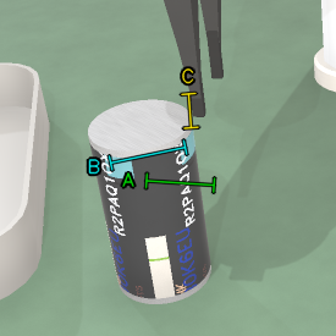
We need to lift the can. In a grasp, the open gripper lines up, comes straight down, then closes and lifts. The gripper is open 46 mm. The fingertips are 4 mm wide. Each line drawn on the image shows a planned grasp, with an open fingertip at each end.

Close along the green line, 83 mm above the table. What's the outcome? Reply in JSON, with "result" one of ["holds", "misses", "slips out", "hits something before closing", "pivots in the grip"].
{"result": "hits something before closing"}
